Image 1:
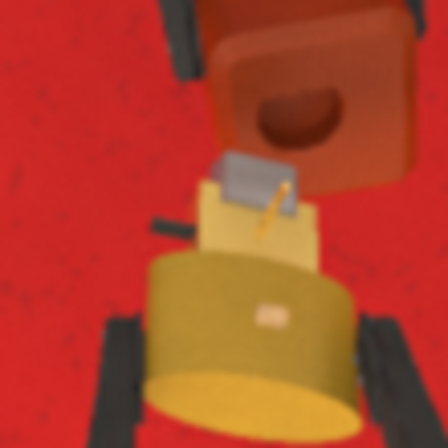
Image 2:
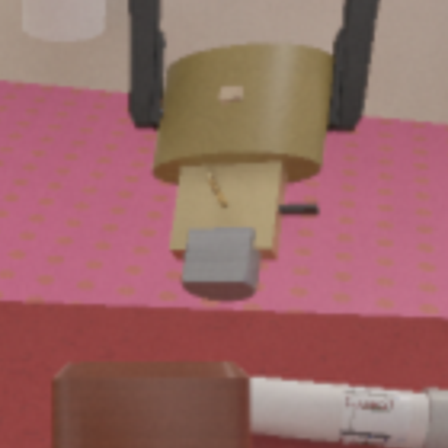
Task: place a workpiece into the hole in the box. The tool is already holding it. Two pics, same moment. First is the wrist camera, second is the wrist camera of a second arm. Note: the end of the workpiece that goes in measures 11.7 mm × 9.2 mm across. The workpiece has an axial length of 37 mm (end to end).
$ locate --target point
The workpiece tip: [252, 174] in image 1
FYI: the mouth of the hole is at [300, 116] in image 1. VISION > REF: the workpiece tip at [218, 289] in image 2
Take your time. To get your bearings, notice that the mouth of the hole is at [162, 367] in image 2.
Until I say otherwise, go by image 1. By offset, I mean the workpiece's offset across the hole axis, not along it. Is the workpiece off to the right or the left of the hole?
It's off to the left.
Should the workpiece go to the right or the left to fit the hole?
It should go to the right.
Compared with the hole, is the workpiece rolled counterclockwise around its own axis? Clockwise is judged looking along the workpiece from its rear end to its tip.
No
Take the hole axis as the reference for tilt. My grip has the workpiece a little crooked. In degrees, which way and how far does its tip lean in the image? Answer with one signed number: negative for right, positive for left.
-11°
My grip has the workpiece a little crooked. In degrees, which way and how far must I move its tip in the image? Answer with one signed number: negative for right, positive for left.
11°
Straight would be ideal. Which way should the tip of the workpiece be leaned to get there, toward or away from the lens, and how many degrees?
Away from the lens, 10°
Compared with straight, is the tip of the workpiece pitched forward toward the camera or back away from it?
The tip is pitched forward toward the camera.
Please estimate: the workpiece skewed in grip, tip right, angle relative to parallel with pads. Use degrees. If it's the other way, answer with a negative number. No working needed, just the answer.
3
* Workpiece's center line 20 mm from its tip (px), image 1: [252, 291]
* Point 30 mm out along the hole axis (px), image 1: [341, 247]
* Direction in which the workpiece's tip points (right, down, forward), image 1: [0.06, -0.80, 0.59]
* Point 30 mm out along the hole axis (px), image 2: [162, 170]
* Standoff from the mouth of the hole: 11.9 mm
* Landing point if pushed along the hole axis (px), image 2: [218, 366]
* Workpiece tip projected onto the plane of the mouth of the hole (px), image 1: [240, 126]
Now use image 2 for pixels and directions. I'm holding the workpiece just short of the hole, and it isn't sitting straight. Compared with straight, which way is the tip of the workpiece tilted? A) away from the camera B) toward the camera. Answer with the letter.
B
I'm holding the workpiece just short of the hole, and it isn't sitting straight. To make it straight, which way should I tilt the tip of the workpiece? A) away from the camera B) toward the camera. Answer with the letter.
A
